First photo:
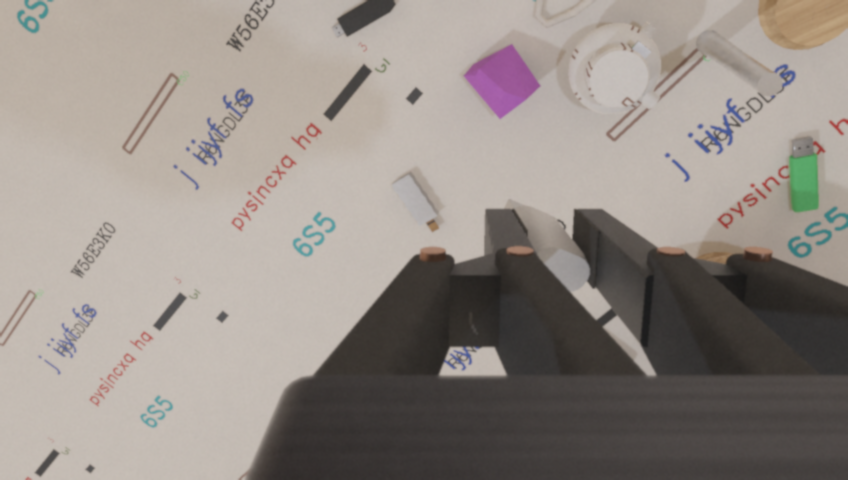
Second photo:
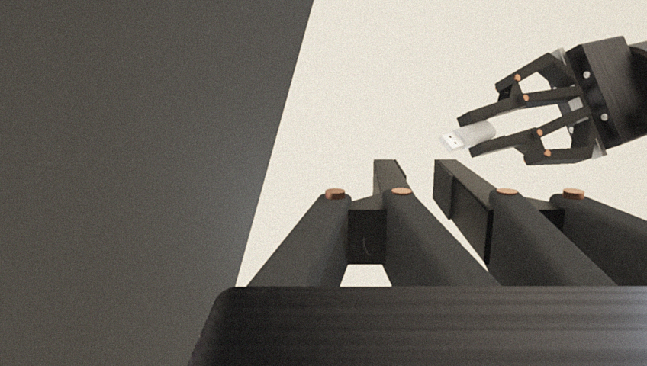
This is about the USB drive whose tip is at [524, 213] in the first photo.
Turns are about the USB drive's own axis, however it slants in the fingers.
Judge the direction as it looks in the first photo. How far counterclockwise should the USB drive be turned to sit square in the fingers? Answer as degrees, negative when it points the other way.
24

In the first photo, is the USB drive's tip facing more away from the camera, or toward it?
away

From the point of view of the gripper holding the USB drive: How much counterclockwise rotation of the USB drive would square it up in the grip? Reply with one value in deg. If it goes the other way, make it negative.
24

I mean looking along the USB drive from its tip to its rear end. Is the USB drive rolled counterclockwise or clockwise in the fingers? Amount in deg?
24° counterclockwise

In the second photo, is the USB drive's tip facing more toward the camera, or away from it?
toward
